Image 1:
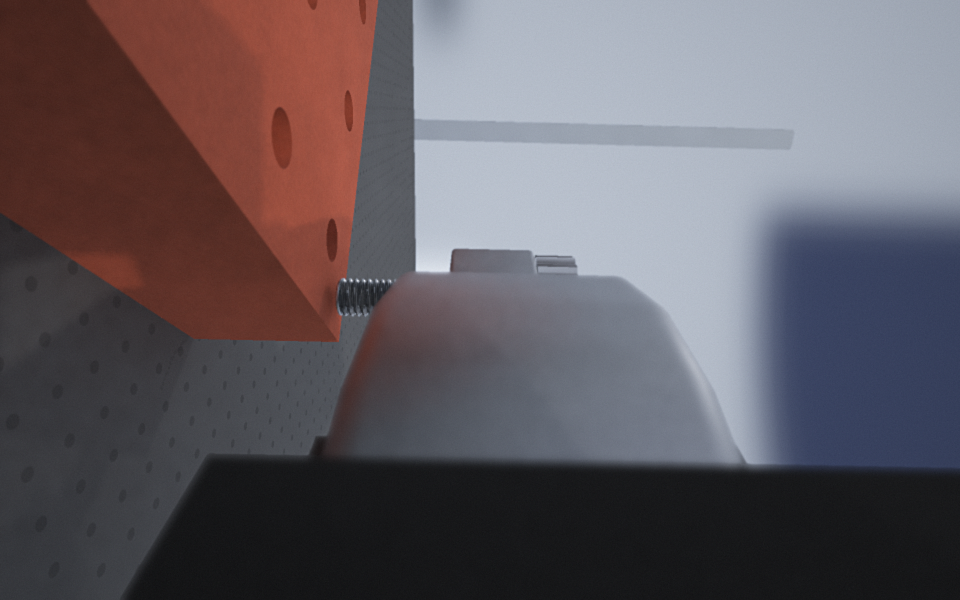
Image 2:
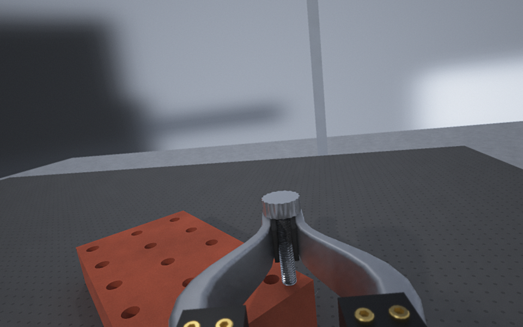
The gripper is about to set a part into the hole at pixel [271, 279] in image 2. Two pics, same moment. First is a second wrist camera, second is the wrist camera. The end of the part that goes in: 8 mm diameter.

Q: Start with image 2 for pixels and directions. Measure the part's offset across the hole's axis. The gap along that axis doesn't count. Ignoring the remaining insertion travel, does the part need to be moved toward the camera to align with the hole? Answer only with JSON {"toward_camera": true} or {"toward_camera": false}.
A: {"toward_camera": false}

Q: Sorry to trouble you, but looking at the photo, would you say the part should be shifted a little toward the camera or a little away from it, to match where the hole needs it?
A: away

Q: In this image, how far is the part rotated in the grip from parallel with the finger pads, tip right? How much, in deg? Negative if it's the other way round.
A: 0
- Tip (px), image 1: [339, 296]
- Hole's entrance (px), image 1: [332, 240]
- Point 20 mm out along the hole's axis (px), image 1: [427, 242]
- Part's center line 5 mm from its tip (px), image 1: [363, 297]
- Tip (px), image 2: [289, 281]
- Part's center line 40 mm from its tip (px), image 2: [282, 211]
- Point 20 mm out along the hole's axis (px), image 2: [267, 246]
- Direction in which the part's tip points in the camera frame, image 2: [0.11, 0.97, 0.22]
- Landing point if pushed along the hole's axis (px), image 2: [289, 285]
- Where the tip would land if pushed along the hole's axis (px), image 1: [329, 296]
